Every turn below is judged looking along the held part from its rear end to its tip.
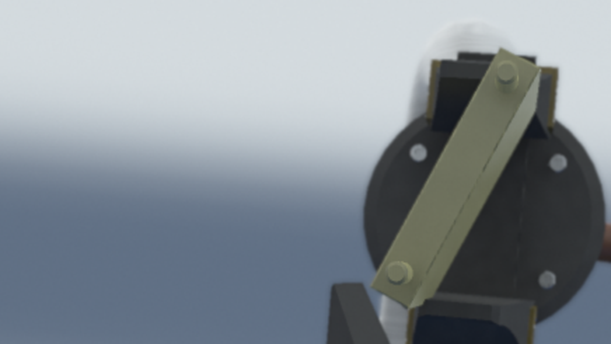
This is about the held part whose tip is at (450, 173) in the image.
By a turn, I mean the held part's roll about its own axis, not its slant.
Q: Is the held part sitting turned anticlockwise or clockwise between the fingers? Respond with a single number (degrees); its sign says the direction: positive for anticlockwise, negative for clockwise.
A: 23.6
